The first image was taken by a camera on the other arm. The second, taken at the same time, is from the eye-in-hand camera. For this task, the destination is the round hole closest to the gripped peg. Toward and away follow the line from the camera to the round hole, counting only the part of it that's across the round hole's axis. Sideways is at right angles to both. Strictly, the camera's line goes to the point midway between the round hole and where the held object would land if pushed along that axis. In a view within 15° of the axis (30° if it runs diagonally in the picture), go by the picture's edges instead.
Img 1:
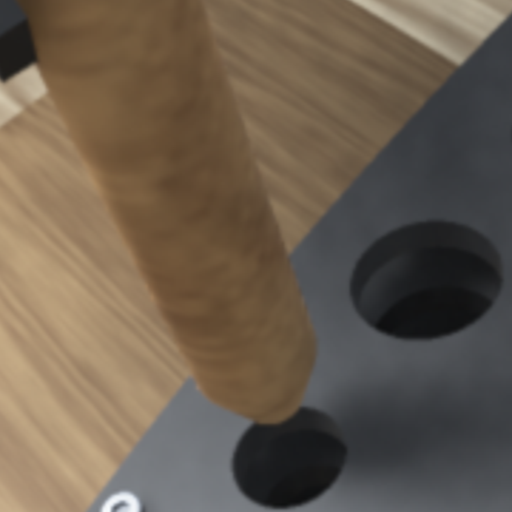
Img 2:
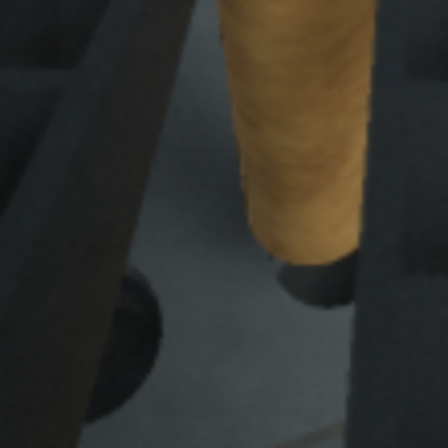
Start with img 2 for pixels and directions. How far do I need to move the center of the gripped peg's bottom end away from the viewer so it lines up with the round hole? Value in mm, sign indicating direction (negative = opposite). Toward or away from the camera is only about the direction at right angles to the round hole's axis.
1.7
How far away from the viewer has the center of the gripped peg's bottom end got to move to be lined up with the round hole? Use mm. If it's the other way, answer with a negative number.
1.7
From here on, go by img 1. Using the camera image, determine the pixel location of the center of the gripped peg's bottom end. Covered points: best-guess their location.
(272, 397)
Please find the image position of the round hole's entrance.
(288, 456)
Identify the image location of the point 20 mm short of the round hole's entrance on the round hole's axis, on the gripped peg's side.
(247, 367)
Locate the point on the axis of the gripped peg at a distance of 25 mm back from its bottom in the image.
(217, 268)
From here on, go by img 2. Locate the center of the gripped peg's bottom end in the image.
(313, 232)
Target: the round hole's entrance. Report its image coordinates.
(330, 248)
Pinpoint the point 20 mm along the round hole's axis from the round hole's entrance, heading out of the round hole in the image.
(327, 182)
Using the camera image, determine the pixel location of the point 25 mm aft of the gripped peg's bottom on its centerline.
(308, 138)
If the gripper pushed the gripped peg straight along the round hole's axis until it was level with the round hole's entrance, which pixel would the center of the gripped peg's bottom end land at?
(315, 263)
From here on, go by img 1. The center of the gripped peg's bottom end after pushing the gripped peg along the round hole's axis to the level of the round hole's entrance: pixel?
(291, 439)
